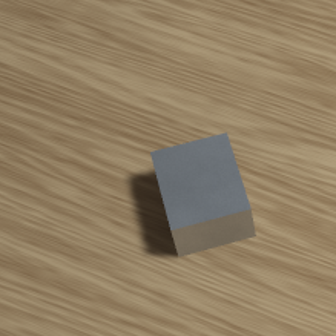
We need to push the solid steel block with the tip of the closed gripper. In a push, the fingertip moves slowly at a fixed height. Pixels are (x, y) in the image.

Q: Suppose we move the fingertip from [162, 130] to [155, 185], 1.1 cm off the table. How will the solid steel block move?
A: It slides, and turns counterclockwise by about 20° (seen from above).
